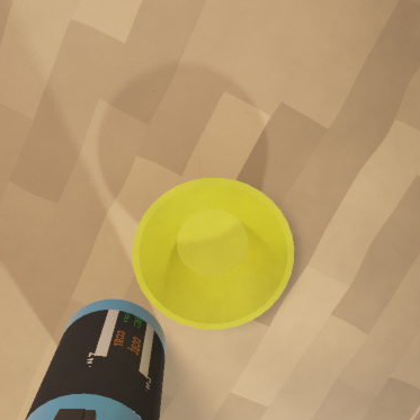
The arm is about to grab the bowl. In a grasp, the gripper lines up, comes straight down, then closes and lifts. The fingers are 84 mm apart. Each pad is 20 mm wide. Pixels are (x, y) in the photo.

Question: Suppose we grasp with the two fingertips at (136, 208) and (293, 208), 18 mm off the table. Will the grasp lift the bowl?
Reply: Yes.
